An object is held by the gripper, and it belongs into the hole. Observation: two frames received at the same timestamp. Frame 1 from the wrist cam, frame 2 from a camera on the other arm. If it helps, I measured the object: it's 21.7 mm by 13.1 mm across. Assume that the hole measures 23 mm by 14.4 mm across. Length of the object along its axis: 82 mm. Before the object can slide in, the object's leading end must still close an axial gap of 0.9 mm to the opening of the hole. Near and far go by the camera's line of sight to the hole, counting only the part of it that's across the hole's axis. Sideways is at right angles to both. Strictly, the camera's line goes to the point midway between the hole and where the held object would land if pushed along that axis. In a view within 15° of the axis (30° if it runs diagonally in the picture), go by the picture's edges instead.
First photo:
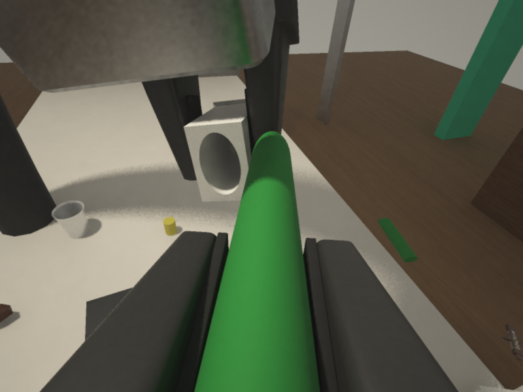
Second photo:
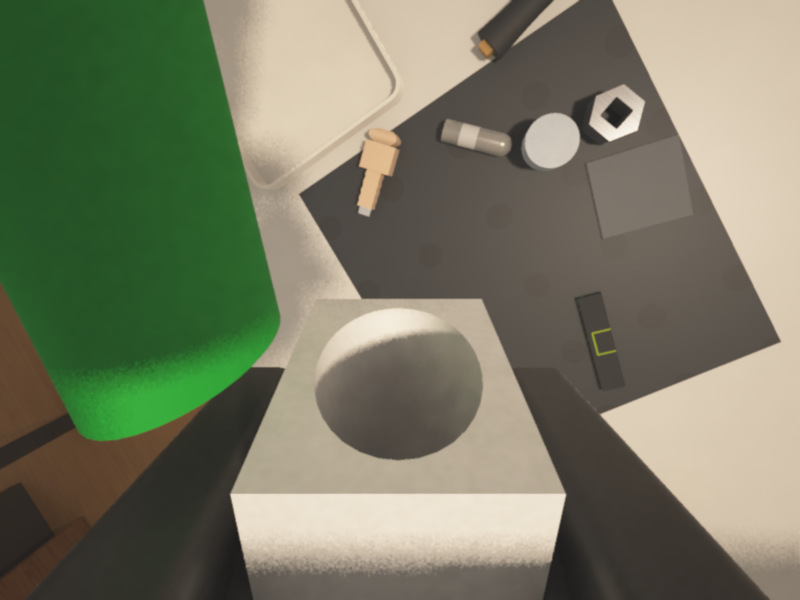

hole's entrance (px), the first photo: (220, 165)
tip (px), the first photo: (270, 163)
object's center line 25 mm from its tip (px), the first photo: (268, 199)
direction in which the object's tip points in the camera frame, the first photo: [0.05, -0.46, 0.89]
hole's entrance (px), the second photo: (398, 363)
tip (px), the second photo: (195, 353)
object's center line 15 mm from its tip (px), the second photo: (135, 180)
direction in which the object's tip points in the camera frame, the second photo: [0.10, 0.91, 0.41]
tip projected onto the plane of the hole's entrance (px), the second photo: (197, 361)
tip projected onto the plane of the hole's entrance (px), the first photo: (271, 162)
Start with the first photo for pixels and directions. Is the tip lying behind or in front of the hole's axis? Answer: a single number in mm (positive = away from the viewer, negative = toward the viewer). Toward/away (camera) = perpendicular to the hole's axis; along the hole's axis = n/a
-10.3
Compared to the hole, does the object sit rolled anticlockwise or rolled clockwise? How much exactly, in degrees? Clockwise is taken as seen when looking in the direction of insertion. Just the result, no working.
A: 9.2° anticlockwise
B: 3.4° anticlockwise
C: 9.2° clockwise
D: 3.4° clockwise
C
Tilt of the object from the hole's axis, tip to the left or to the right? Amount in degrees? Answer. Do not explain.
5.0° left
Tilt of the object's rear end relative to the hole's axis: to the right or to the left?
right
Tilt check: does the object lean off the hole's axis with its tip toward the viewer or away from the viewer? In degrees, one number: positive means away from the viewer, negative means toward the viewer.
3.7
